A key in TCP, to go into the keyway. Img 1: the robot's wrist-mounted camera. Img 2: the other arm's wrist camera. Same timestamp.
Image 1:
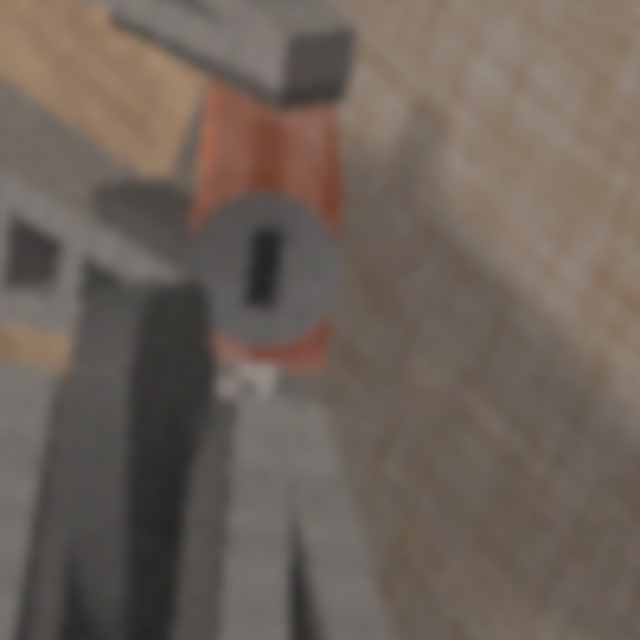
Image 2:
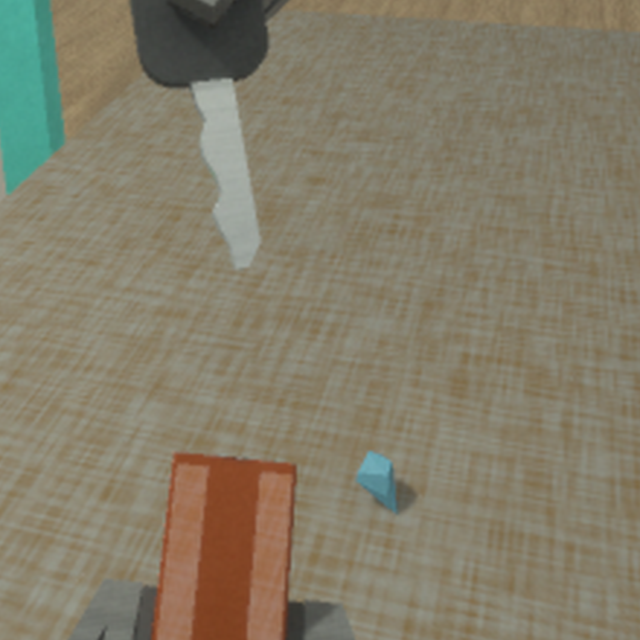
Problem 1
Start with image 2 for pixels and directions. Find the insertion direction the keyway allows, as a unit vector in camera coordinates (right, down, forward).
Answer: [-0.10, 0.90, -0.43]

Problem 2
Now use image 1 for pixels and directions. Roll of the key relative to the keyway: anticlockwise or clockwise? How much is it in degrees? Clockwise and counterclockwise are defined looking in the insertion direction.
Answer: 8° anticlockwise

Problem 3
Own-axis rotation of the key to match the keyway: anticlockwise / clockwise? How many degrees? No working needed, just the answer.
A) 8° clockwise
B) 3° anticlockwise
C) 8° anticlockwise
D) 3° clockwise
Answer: A

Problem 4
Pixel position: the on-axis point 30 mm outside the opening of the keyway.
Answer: [263, 443]

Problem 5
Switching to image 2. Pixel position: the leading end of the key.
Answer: [241, 268]

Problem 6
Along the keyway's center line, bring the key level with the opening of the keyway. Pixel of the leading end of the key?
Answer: [221, 463]

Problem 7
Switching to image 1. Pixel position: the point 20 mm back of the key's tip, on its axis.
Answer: [215, 432]

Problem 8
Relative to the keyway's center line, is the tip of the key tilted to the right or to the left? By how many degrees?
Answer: 13° right

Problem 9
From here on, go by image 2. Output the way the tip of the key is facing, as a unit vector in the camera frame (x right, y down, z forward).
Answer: [0.17, 0.97, -0.18]

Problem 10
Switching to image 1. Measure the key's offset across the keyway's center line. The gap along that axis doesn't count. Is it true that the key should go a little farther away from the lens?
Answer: Yes

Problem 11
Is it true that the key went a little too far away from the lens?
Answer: No

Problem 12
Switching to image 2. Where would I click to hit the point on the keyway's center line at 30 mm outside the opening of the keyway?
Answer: [255, 237]

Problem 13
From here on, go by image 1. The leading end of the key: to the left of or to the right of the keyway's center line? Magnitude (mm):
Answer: 2 mm right

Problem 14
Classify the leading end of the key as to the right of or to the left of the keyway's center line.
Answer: right

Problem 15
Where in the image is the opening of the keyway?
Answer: [264, 268]

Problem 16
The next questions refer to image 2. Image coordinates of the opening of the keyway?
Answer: [234, 463]

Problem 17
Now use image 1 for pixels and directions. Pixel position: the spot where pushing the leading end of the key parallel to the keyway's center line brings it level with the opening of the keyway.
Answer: [284, 249]

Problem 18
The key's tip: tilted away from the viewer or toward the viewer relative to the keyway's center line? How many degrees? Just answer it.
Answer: 17° away

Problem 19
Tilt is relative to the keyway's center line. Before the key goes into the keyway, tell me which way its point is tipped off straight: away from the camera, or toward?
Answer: Away

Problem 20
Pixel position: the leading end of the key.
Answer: [286, 393]

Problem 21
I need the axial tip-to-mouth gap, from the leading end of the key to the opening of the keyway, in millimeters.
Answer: 26

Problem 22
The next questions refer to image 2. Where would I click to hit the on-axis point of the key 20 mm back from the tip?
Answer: [217, 127]

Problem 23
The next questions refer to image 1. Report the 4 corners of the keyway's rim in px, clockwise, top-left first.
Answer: [252, 225], [285, 229], [276, 311], [243, 307]
